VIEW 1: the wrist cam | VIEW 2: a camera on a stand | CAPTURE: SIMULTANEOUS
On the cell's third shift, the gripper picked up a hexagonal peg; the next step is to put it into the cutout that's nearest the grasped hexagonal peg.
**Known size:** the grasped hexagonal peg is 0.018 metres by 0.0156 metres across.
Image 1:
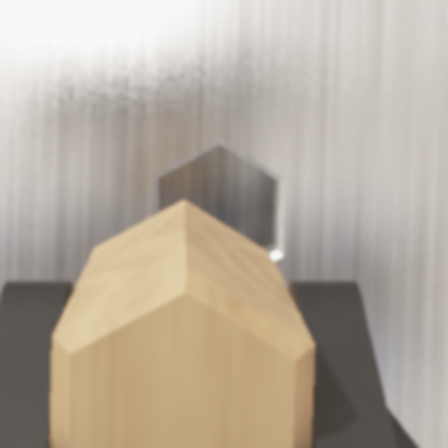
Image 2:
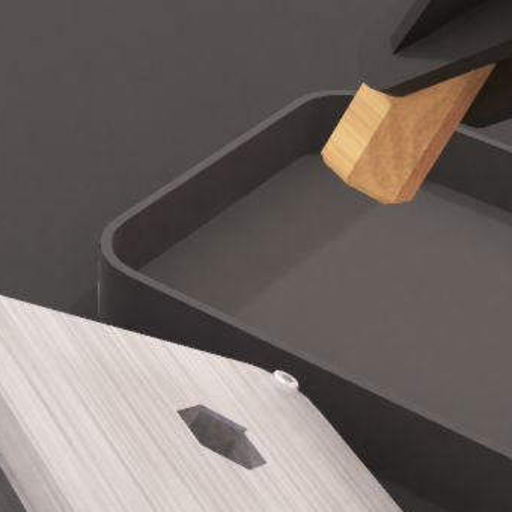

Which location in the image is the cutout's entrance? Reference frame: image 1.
(218, 215)
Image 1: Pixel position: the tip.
(181, 298)
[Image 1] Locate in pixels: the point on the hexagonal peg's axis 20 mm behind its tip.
(181, 349)
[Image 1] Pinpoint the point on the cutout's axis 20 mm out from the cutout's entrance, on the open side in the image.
(224, 235)
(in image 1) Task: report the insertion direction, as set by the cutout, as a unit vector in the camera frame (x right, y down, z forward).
[-0.01, -0.05, 1.00]
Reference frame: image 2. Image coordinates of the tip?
(362, 182)
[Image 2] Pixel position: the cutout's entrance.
(224, 436)
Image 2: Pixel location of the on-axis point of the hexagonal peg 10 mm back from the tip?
(392, 134)
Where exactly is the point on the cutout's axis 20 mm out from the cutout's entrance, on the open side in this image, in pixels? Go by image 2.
(279, 349)
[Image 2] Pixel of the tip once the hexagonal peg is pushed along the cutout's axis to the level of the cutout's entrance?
(205, 434)
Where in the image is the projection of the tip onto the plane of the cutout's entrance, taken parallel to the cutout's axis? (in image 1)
(178, 221)
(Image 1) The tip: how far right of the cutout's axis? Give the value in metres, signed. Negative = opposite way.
-0.0053
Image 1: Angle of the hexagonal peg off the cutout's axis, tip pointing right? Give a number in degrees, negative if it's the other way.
0
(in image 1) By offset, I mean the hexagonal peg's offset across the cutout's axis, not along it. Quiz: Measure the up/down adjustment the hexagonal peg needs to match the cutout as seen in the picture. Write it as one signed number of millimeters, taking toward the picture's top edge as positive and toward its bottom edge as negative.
+0.8 mm
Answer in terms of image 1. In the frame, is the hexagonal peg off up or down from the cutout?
down
